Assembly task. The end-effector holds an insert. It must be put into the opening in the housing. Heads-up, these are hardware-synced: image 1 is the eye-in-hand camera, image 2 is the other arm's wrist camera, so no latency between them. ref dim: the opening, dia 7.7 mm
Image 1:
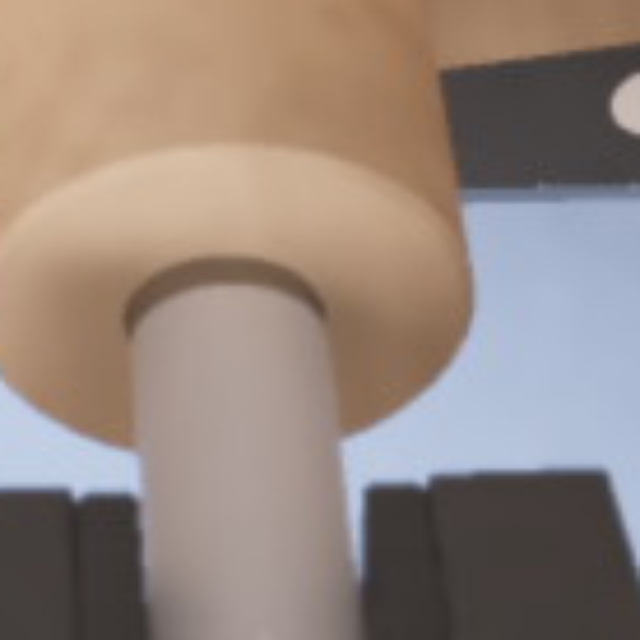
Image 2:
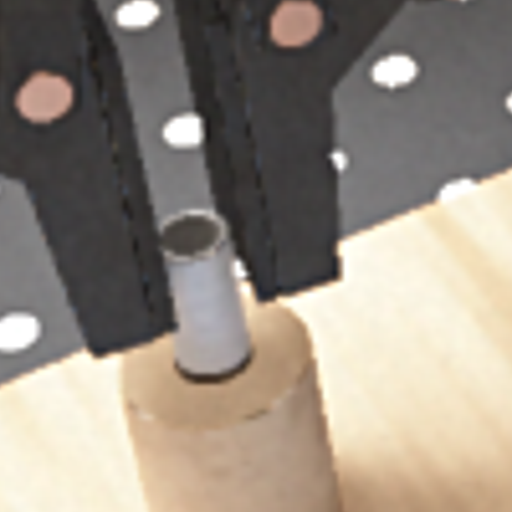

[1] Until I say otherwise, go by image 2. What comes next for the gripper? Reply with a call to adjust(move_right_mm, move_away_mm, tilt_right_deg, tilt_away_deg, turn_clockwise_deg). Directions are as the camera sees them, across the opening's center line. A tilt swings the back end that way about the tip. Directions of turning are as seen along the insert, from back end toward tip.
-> adjust(-0.1, 0.0, 0, 0, 0)
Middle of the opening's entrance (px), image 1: (223, 318)
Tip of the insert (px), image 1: (229, 347)
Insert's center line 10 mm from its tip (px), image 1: (252, 591)
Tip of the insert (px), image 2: (213, 346)
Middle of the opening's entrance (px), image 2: (214, 356)
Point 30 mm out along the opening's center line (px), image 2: (162, 114)
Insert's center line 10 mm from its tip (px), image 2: (196, 269)
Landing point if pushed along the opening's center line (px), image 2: (215, 356)
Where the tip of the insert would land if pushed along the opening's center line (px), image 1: (226, 318)
